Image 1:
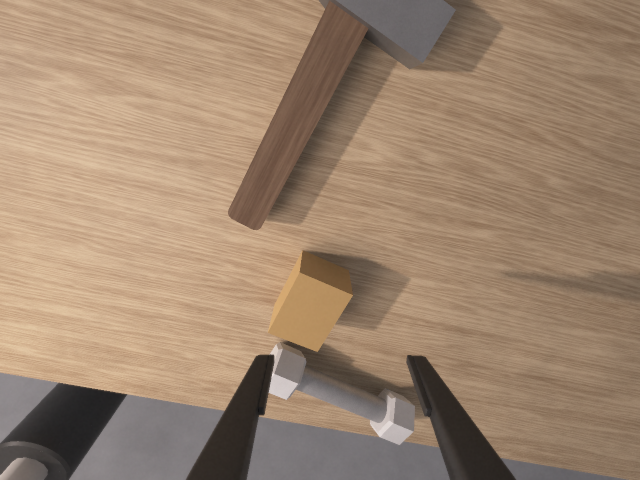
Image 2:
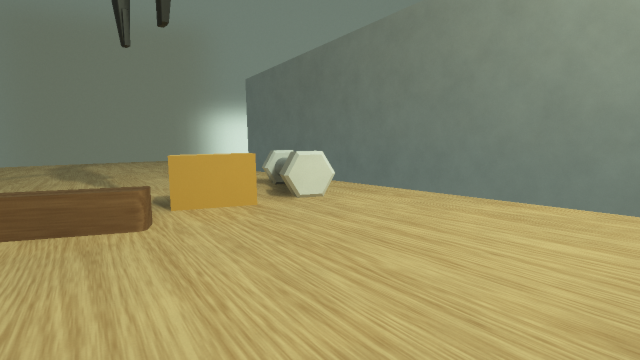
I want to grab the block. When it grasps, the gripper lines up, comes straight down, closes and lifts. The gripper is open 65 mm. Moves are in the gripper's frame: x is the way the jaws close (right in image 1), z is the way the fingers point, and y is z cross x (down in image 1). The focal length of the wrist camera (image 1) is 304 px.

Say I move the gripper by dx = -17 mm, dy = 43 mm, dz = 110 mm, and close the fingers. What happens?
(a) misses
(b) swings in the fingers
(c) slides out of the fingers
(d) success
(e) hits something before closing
d

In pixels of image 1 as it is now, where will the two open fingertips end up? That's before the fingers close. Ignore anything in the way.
[275, 302] and [349, 302]
